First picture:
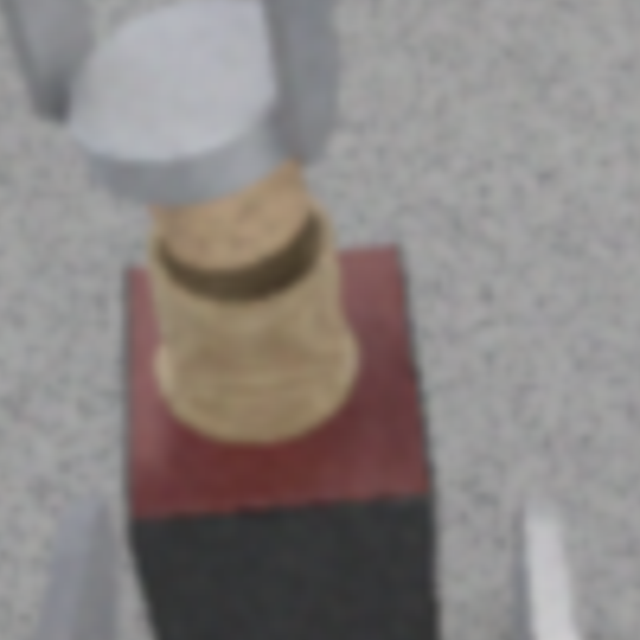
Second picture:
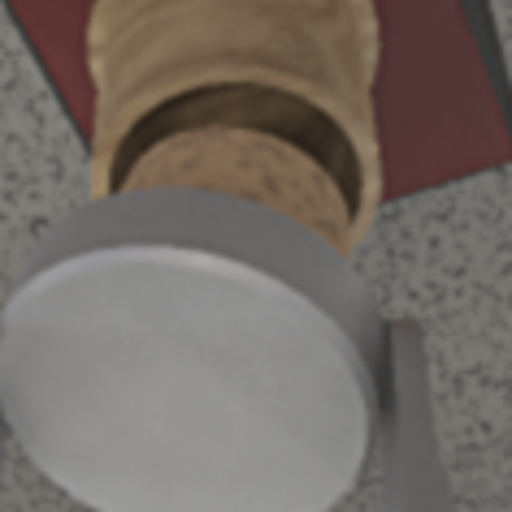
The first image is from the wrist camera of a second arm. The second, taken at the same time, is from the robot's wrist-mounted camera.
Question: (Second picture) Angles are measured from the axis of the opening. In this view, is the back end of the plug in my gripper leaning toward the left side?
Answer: Yes

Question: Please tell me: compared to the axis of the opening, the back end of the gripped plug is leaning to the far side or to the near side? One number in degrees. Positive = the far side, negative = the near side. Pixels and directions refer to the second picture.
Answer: 0

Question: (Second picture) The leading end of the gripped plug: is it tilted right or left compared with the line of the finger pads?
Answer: right
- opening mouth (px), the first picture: [240, 242]
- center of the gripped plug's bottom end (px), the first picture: [236, 215]
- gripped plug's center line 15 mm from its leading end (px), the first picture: [208, 143]
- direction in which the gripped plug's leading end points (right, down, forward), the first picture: [0.22, 0.61, 0.76]
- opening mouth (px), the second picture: [235, 188]
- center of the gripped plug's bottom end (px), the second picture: [235, 223]
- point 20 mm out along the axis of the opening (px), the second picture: [237, 308]
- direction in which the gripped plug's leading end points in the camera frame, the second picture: [0.17, -0.65, 0.74]
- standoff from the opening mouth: 6.0 mm
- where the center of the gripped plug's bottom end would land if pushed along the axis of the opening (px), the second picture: [234, 189]
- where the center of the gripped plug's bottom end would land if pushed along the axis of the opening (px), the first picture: [240, 242]
